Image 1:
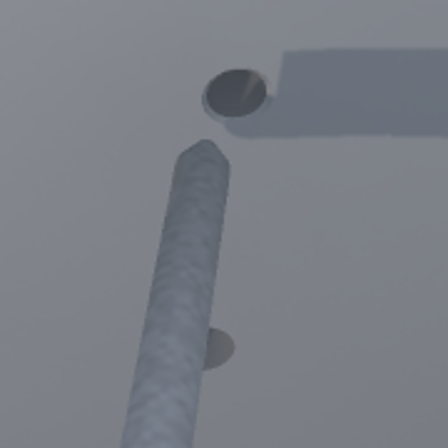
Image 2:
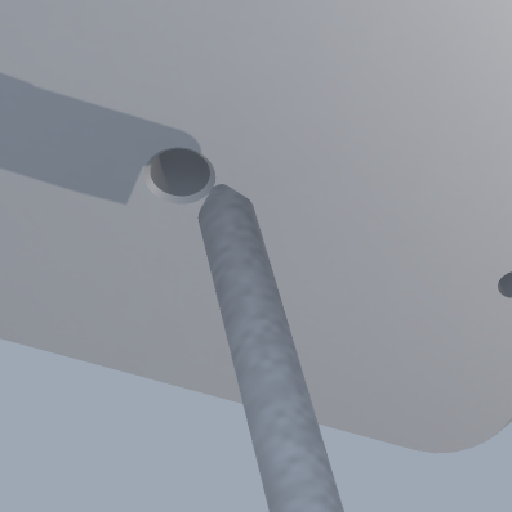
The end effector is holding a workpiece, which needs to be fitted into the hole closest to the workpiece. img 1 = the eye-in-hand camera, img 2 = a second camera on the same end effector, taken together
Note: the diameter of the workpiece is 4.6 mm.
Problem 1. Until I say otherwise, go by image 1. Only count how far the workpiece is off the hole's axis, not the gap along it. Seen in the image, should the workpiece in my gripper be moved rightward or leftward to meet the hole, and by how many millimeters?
Rightward, 3.3 mm
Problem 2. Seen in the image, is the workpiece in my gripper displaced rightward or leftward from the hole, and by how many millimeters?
Leftward, 3.3 mm
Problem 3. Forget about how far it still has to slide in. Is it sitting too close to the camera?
No
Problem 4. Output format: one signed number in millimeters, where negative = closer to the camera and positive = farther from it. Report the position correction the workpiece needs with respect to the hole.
-1.7
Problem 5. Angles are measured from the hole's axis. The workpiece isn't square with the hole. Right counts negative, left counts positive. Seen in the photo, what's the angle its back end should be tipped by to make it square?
-12°
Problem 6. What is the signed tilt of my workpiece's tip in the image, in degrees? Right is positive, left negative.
12°
